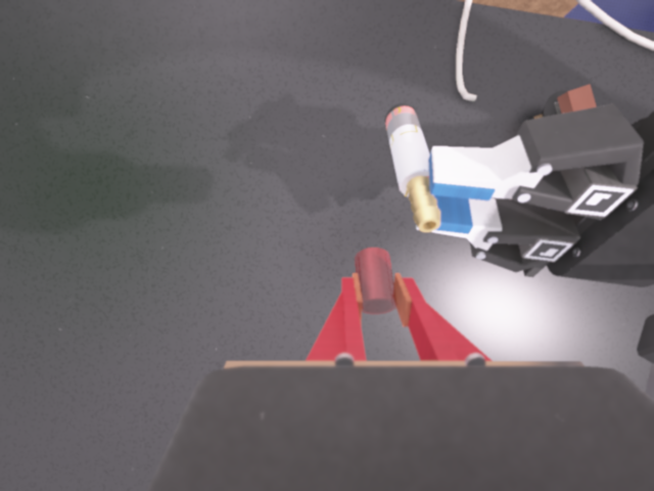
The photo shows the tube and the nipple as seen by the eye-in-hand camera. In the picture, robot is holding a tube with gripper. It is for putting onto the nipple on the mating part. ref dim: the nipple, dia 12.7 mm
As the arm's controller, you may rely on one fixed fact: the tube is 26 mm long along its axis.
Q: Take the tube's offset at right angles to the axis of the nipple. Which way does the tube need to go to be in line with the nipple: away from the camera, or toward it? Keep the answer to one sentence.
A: It needs to go toward the camera.
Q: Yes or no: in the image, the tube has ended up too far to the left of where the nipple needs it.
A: Yes
